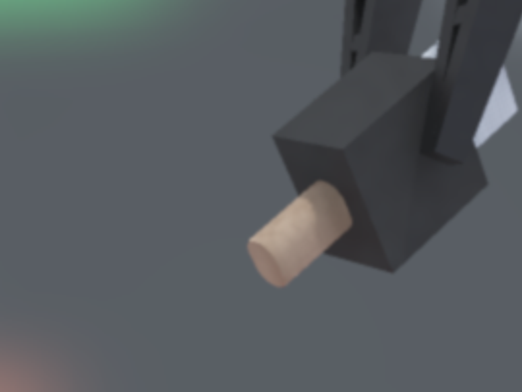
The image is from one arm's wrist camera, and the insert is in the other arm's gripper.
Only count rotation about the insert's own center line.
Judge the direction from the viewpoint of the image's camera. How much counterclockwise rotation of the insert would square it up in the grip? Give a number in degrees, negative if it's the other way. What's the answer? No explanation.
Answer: 14

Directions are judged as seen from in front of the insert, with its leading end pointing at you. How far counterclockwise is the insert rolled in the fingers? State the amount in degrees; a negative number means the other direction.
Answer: -14

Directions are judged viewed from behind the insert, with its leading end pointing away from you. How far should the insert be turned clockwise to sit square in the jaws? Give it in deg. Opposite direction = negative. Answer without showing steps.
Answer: 14

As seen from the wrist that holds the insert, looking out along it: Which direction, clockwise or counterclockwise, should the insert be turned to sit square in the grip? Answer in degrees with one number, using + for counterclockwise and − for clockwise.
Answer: -14
